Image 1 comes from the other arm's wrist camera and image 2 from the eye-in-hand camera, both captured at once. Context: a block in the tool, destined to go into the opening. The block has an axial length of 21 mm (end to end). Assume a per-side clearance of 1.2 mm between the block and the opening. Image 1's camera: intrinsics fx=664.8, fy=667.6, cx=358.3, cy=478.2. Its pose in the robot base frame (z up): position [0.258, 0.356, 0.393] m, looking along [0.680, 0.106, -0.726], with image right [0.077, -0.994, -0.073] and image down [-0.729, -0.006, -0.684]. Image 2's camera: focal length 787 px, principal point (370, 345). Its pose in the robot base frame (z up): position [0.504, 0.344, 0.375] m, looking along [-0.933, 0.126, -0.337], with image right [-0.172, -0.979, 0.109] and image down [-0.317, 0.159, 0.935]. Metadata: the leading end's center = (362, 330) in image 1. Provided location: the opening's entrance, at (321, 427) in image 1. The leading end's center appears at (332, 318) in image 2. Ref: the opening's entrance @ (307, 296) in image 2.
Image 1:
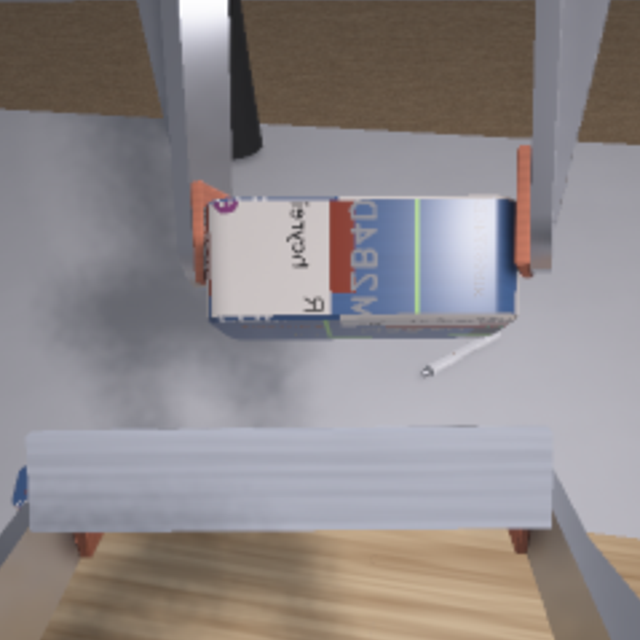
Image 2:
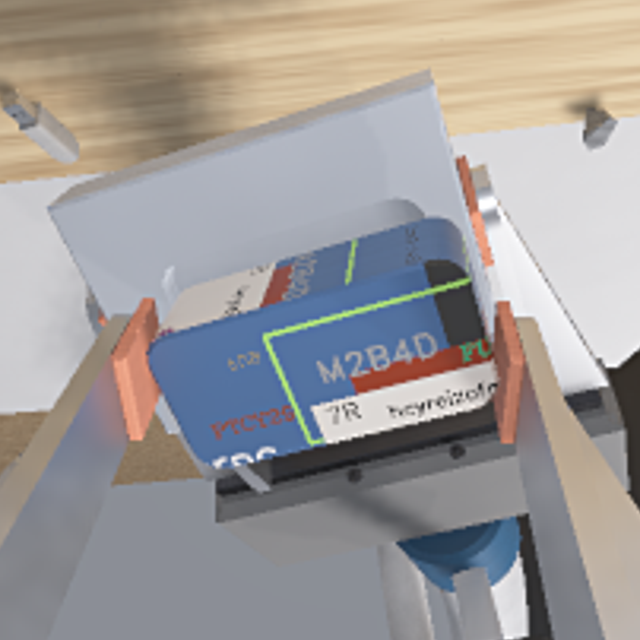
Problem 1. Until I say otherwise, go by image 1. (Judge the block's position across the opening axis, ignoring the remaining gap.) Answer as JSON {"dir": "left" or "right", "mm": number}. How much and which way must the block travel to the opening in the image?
{"dir": "left", "mm": 8.0}

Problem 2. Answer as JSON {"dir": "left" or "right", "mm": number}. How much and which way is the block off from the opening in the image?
{"dir": "right", "mm": 8.0}

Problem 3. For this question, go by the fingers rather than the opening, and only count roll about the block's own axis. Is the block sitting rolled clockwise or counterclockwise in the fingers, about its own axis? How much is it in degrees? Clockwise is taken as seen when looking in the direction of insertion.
counterclockwise, 18°

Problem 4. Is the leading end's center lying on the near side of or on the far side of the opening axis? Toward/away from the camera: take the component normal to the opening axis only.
far side

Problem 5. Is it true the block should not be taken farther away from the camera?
Yes

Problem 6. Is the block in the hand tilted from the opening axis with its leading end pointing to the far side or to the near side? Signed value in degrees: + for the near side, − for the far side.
0
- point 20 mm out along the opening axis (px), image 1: (320, 322)
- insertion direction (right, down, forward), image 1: [0.01, 1.00, 0.08]
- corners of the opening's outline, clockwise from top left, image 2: (153, 269), (418, 190), (458, 322), (211, 388)
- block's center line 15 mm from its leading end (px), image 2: (324, 357)
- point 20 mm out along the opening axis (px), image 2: (295, 340)
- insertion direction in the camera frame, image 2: [0.04, -0.48, 0.88]
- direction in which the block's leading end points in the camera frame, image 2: [0.04, -0.48, 0.88]
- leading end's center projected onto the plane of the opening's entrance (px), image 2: (339, 278)
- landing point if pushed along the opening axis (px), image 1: (362, 427)

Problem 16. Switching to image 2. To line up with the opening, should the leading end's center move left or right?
left

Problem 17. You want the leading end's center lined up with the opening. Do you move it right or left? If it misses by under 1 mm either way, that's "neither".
left
